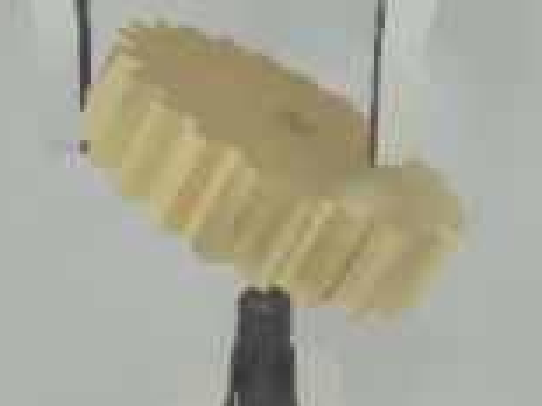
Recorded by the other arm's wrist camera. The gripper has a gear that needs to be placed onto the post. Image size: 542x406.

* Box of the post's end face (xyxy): [244, 284, 285, 301]
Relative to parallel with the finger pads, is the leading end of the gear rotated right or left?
Left
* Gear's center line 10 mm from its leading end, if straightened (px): (252,131)
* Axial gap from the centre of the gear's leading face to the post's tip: 14 mm
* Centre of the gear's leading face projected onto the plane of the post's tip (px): (249,291)
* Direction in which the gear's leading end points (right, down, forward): [-0.46, 0.82, 0.34]
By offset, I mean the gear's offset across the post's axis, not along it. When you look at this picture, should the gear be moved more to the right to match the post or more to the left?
right
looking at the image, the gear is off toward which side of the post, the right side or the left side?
the left side
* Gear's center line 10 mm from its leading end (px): (284,140)
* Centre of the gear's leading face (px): (250,199)
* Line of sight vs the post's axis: 65 degrees
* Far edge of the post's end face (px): (265,284)
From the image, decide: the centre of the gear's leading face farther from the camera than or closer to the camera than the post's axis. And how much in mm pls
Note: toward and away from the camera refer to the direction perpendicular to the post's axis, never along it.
0 mm
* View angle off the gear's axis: 70 degrees
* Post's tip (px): (264,292)
